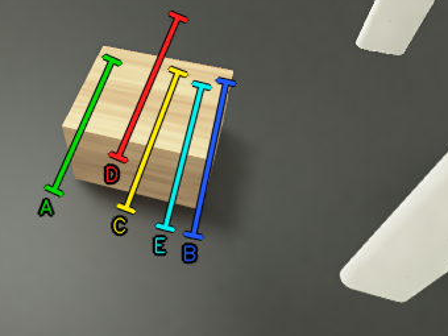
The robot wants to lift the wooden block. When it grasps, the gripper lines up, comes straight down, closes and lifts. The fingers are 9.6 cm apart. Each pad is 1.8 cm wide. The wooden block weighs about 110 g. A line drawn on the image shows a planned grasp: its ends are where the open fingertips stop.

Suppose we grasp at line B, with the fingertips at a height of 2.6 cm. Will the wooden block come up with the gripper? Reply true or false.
true
